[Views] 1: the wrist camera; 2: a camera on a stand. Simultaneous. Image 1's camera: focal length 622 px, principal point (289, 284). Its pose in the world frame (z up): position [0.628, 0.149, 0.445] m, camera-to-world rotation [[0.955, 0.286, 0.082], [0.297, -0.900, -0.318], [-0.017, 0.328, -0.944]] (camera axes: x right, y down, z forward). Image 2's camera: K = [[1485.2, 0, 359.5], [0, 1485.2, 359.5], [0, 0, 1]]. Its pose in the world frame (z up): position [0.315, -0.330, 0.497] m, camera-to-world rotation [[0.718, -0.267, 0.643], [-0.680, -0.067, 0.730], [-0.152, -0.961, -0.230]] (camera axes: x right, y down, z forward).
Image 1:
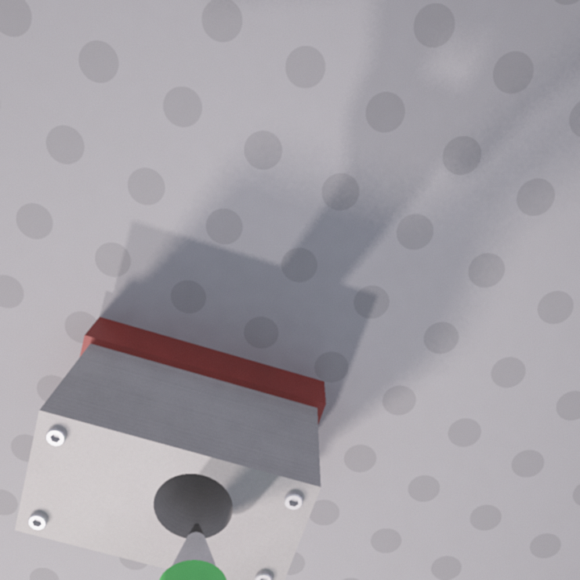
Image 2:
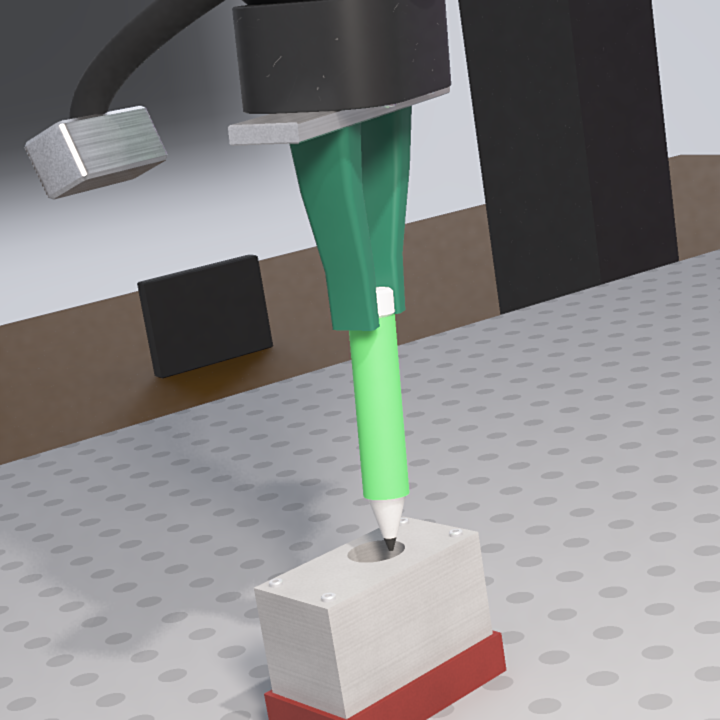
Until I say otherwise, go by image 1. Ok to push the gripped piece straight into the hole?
No. Swing the gripped piece's rear end 6.3° to the left, pivoting on its leading end. Shift the gripped piece 2.0 mm to the left and 5.3 mm nearer to the camera. Then push it straight in.
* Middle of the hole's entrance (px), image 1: (193, 507)
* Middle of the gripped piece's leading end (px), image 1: (196, 525)
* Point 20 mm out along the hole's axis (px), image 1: (178, 566)
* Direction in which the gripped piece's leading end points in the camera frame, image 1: [-0.09, -0.34, 0.94]
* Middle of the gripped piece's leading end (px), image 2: (391, 550)
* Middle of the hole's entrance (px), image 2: (376, 551)
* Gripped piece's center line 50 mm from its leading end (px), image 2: (379, 408)
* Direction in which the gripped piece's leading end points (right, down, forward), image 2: [0.09, 0.99, 0.15]
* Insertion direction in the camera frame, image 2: [0.15, 0.96, 0.23]
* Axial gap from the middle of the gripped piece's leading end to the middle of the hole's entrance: 0.2 mm
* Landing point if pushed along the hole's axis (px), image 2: (391, 551)
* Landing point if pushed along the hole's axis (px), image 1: (197, 525)
